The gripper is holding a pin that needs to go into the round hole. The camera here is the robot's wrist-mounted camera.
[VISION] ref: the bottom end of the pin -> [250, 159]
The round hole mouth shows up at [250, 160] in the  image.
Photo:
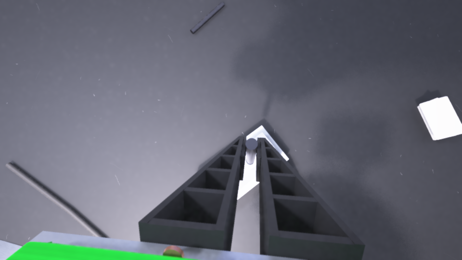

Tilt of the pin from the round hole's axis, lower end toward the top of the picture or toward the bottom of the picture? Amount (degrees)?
1° down
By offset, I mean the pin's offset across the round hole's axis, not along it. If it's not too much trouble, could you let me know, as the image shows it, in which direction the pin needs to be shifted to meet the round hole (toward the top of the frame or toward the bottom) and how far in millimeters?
Toward the top of the frame, 2.4 mm
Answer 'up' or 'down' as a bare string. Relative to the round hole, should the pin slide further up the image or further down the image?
up
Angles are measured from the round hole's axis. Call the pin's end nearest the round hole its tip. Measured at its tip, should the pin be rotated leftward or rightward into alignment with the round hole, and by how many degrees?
Leftward, 5°
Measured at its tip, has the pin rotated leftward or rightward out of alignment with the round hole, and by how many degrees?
Rightward, 5°
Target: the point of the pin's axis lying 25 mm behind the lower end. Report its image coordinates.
[250, 155]
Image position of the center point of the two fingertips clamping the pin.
[251, 147]
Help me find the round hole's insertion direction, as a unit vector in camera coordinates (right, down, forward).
[-0.02, 0.24, 0.97]
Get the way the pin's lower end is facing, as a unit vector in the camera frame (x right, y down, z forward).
[0.08, 0.26, 0.96]
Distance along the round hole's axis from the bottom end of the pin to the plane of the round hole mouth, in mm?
Hard to tell from nearly end-on: about 22 to 46 mm. A look from the side would help.
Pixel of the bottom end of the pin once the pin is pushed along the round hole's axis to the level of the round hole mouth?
[247, 163]
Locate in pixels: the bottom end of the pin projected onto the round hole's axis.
[253, 157]
